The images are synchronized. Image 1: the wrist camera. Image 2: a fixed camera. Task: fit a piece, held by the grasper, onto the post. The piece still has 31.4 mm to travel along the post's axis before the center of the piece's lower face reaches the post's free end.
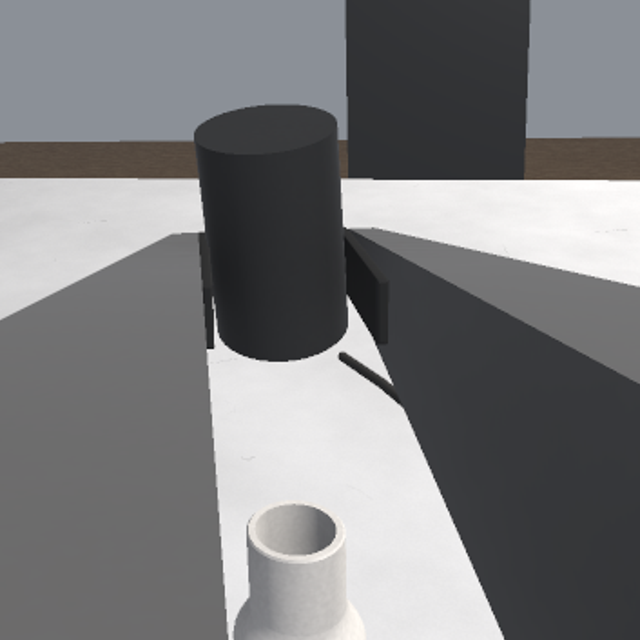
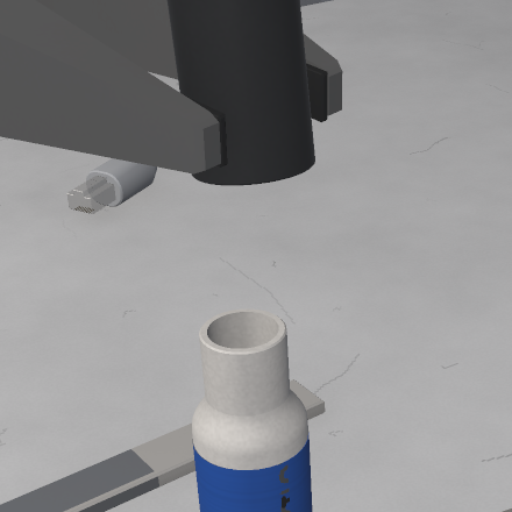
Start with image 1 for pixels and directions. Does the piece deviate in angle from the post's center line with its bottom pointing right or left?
Right
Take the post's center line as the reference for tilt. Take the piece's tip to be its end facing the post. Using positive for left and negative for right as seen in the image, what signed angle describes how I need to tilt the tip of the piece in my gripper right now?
3°
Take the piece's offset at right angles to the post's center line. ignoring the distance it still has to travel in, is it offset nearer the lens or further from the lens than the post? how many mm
further from the lens, 5.1 mm
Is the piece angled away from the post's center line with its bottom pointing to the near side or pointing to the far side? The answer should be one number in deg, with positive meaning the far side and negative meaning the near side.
9
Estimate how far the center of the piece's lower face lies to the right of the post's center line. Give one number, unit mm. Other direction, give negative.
-0.8
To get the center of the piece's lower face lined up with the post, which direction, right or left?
Right
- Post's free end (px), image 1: [295, 528]
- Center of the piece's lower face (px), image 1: [282, 324]
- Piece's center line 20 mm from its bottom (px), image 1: [271, 203]
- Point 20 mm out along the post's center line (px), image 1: [291, 410]
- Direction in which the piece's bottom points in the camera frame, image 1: [0.12, 0.91, 0.39]
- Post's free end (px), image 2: [242, 329]
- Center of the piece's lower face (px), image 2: [253, 168]
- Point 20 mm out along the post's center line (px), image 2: [235, 225]
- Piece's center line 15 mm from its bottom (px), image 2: [242, 72]
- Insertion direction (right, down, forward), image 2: [0.02, 0.85, 0.53]
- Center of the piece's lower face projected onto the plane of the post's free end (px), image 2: [264, 339]
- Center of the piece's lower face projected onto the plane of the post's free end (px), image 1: [289, 508]
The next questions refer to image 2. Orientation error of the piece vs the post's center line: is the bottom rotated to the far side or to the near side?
Near side
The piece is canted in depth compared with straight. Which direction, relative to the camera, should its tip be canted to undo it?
Away from the camera
